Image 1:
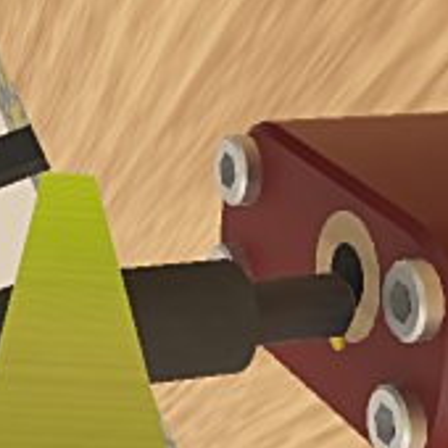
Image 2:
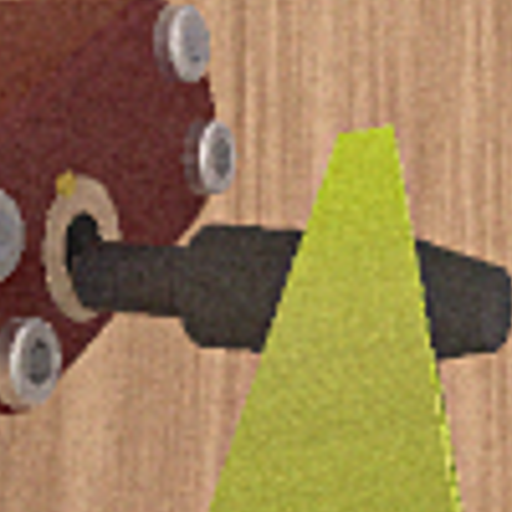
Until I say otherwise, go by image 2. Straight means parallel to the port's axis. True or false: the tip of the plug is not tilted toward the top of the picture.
False
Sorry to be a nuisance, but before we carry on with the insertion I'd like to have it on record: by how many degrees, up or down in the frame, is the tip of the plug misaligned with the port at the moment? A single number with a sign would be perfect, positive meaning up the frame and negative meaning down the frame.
+3°
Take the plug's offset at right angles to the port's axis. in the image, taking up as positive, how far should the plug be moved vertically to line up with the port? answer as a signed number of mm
+2.0 mm
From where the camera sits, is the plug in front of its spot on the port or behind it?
in front
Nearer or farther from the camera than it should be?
nearer
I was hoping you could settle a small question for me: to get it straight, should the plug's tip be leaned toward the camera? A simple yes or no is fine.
Yes
